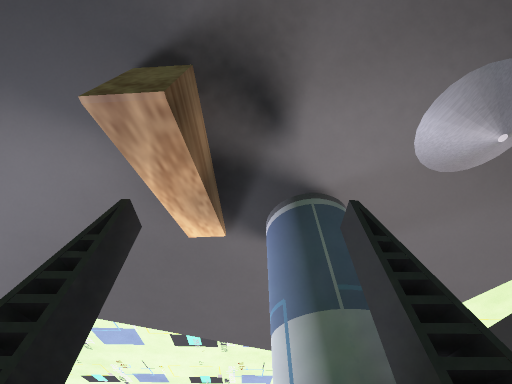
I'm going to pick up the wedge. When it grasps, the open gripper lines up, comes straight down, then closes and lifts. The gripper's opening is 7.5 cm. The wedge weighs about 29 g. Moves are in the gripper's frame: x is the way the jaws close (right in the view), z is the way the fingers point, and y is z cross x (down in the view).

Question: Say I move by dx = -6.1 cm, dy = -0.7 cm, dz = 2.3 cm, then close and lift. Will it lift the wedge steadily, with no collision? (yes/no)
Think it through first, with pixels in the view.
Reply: Open fingertips: [7, 162] and [186, 164]
Their height above the table: 2.0 cm
Way in: a finger hits the wedge at [179, 159].
Answer: no

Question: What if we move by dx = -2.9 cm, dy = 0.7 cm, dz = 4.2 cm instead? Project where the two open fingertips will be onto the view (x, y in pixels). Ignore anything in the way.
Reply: [117, 166] and [261, 167]

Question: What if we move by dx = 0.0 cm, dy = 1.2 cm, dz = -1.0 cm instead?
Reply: [135, 256] and [344, 257]

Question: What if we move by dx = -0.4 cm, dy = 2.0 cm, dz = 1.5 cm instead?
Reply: [153, 222] and [315, 223]

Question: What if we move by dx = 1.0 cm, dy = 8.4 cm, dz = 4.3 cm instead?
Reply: [209, 255] and [312, 256]
